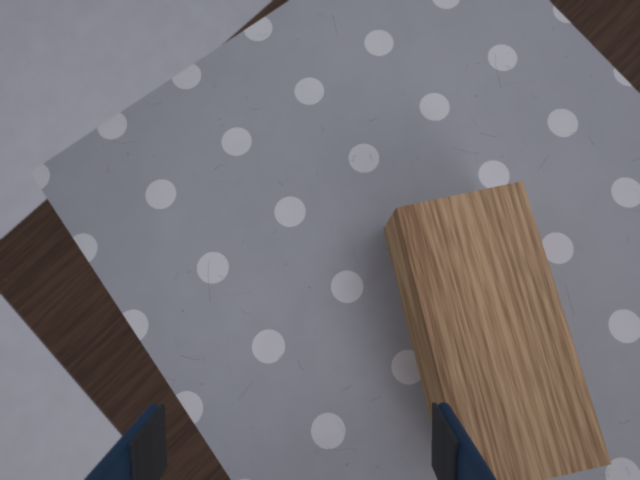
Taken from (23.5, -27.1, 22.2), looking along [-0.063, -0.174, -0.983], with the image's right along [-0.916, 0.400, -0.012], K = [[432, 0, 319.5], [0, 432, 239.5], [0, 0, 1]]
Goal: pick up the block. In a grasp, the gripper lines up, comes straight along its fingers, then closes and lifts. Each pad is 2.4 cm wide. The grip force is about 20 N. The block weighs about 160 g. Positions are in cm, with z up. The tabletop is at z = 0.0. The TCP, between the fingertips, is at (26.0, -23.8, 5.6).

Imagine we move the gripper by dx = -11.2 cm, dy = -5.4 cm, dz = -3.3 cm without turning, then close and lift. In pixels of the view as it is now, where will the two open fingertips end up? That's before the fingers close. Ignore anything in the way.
(374, 206) and (577, 203)

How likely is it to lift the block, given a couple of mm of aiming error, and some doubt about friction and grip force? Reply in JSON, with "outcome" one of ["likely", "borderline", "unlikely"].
{"outcome": "likely"}

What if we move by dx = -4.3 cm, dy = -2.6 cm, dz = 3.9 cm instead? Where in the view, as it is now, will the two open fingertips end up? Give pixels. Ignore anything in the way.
(225, 320) and (557, 317)

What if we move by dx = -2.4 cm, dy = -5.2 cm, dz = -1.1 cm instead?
(188, 279) and (421, 276)

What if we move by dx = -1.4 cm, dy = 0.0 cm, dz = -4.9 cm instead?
(231, 395) and (433, 394)
